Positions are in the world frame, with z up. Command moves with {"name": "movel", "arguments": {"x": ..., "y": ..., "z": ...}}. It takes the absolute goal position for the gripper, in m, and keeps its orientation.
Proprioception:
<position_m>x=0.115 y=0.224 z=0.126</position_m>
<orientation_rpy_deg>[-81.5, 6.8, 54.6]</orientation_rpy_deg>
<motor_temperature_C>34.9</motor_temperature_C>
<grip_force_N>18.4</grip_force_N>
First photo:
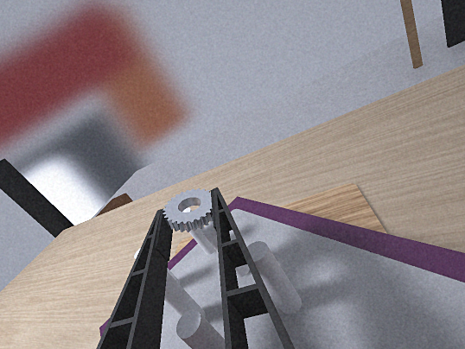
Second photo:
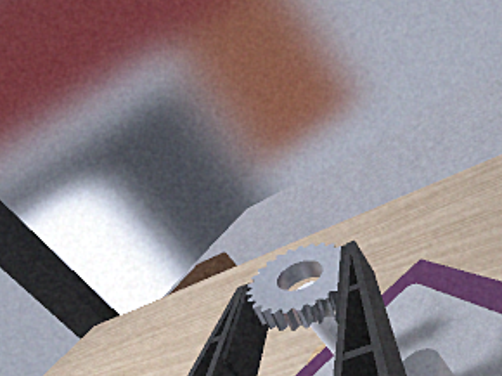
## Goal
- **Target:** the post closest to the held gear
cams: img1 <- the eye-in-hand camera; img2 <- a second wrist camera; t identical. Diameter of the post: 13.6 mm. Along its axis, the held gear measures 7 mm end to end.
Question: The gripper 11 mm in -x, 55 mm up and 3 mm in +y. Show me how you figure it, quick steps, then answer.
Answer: Now at x=0.115 y=0.224 z=0.126
Move by x=-0.011 y=0.003 z=0.055
x: 0.115 - 0.011 = 0.104
y: 0.224 + 0.003 = 0.227
z: 0.126 + 0.055 = 0.181
Final answer: {"name": "movel", "arguments": {"x": 0.104, "y": 0.227, "z": 0.181}}
